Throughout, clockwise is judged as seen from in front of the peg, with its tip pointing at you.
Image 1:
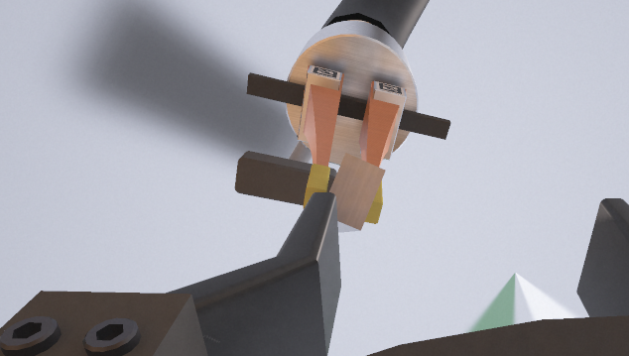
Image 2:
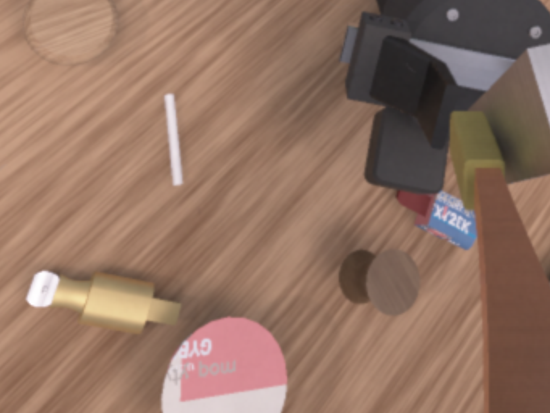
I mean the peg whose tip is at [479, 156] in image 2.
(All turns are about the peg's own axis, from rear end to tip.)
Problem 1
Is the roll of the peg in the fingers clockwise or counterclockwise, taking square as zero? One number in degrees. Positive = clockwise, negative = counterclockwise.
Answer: 12

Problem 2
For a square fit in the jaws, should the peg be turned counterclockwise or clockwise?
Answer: Counterclockwise
